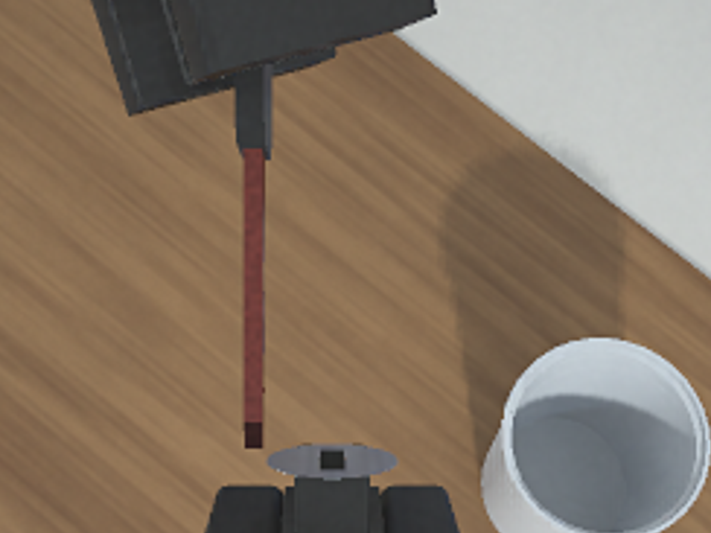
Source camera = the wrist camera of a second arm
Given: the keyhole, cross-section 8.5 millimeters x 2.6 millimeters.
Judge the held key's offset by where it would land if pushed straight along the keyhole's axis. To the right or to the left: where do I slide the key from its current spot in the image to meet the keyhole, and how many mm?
To the right, 8.2 mm

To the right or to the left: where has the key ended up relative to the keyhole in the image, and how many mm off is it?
To the left, 8.2 mm

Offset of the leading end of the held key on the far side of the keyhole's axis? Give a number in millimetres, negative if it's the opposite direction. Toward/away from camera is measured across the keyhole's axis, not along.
4.4

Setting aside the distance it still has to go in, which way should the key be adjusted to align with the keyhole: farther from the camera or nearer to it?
Nearer

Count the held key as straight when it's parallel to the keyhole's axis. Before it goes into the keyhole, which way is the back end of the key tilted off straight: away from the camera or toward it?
The back end is tilted 9.9° away from the camera.

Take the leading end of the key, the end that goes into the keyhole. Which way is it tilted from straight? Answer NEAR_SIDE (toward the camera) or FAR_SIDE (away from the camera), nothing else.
NEAR_SIDE

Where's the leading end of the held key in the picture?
[254, 447]

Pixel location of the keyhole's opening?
[332, 460]

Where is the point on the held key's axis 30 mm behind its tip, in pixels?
[254, 162]

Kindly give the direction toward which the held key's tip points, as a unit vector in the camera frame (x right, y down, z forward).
[-0.01, 0.99, 0.12]

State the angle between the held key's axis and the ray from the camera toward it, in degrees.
85.5°

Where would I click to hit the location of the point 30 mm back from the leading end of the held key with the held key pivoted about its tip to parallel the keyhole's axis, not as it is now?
[249, 159]

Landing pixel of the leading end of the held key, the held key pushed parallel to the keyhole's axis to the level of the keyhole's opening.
[254, 450]

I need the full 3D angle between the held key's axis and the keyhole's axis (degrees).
9.9°
